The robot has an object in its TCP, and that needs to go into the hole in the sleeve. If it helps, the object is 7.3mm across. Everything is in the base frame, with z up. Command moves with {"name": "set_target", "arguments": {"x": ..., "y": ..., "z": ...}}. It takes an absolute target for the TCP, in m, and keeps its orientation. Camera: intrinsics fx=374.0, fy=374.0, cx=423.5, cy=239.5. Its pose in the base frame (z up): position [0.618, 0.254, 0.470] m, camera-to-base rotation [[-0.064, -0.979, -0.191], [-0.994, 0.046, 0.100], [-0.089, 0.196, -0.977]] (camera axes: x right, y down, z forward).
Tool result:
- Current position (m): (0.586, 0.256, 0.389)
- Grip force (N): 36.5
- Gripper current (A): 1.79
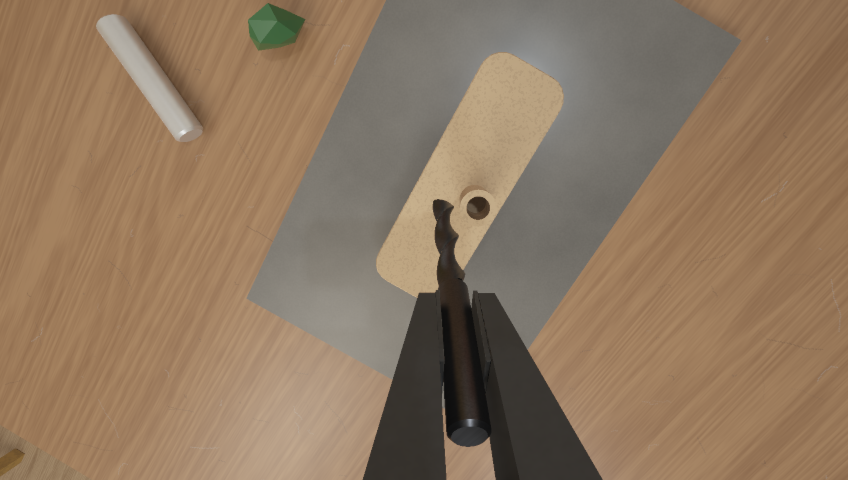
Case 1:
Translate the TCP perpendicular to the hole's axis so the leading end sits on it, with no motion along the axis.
{"name": "set_target", "arguments": {"x": 0.583, "y": 0.244, "z": 0.389}}
